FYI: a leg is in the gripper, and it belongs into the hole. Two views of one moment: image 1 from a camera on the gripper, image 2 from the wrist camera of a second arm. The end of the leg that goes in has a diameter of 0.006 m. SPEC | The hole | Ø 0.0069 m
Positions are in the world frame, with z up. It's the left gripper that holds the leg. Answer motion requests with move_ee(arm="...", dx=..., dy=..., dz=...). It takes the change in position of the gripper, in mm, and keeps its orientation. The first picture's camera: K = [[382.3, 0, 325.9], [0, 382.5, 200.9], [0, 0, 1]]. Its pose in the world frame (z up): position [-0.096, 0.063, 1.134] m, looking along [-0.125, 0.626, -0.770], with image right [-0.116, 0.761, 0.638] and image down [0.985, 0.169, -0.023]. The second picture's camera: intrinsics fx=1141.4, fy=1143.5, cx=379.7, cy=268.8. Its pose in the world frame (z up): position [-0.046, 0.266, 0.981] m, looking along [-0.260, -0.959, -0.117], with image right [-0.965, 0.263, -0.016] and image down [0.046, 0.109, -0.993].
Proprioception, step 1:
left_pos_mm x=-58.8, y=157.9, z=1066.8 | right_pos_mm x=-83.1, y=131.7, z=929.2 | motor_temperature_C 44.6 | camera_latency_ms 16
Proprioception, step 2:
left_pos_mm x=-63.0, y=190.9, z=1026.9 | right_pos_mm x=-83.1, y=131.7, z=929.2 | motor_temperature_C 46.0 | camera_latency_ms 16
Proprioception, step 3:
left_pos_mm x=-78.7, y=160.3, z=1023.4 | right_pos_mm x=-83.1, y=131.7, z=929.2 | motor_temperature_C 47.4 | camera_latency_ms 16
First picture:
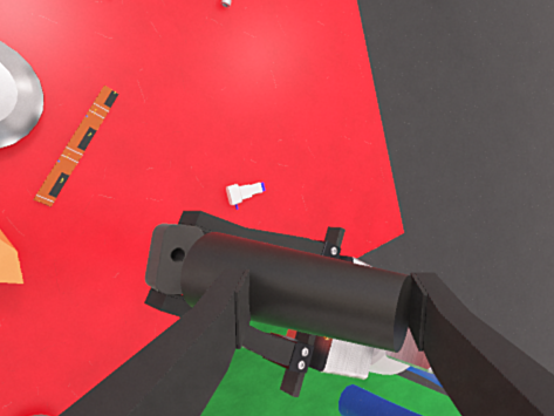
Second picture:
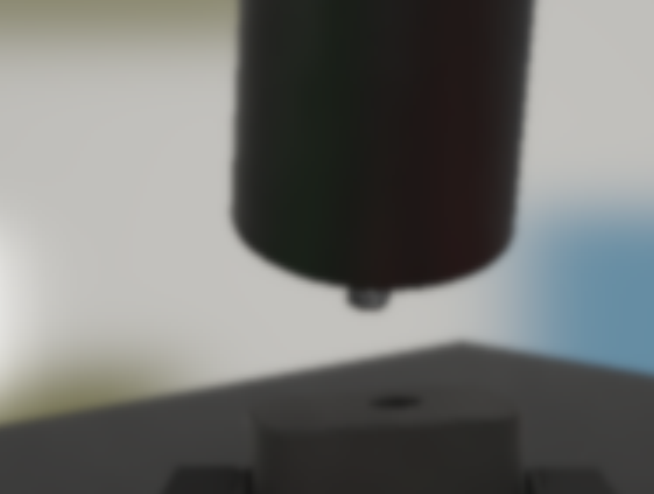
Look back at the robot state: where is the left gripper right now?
x=-78.7, y=160.3, z=1023.4
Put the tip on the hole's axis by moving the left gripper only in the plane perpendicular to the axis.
move_ee(arm="left", dx=-3.5, dy=-1.0, dz=0.0)
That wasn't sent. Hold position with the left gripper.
move_ee(arm="left", dx=0.0, dy=0.0, dz=0.0)
